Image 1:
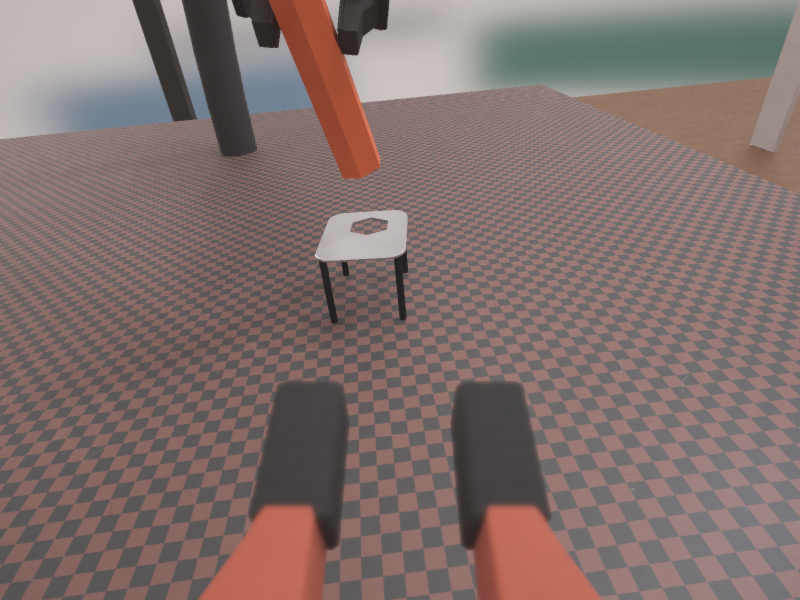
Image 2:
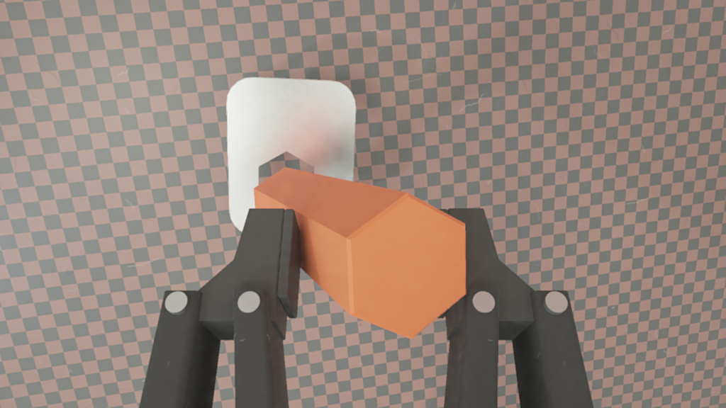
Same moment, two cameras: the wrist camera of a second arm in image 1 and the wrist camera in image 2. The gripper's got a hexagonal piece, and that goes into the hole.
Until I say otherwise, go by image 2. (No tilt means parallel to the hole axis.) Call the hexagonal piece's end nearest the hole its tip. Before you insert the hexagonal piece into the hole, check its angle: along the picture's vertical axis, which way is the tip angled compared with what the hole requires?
Down
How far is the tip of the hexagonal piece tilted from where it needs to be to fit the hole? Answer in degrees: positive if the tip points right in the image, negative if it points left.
-13°
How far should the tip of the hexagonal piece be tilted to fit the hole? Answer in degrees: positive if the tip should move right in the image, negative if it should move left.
+13°
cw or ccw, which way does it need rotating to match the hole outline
cw
